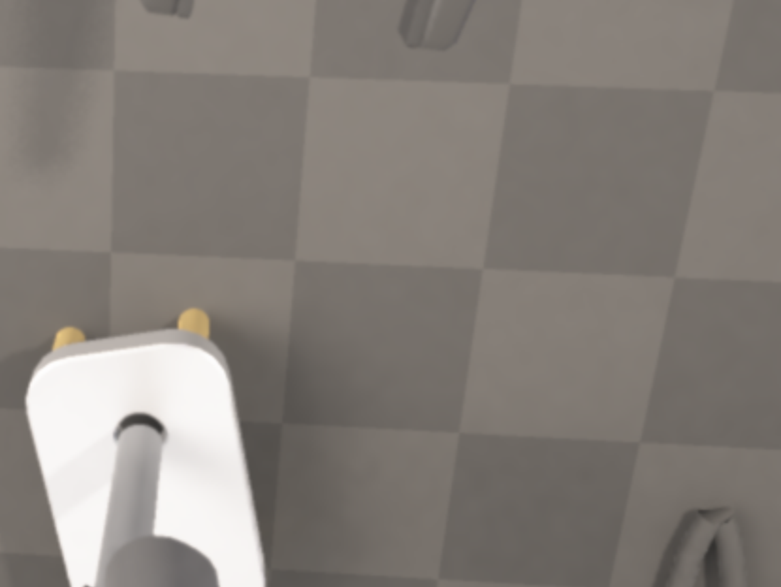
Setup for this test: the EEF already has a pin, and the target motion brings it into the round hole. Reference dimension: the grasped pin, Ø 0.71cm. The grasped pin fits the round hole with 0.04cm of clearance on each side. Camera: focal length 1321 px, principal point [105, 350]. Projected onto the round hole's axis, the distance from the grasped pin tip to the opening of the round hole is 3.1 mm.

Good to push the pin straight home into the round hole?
Yes. It's lined up and straight, so guide it straight in.

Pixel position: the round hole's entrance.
[140, 436]

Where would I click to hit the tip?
[140, 445]

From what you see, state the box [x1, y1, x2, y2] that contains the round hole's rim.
[115, 414, 165, 457]

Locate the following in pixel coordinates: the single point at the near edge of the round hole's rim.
[143, 414]

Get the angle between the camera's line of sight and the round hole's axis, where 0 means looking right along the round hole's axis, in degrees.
29

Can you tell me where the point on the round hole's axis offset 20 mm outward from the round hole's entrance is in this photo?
[131, 502]

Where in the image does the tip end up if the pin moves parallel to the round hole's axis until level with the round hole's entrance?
[141, 435]
